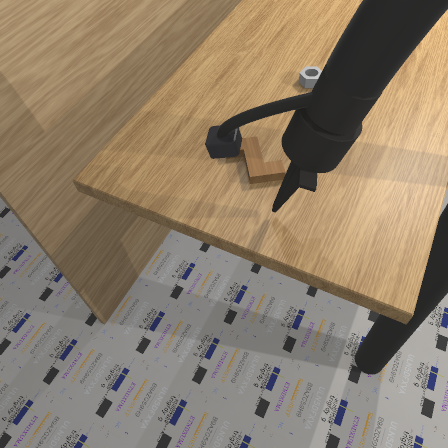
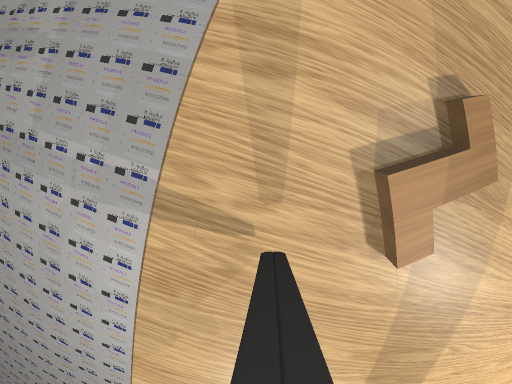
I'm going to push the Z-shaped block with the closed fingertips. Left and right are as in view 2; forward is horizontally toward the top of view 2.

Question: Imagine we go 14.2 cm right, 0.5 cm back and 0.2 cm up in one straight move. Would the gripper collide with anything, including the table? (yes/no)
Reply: yes
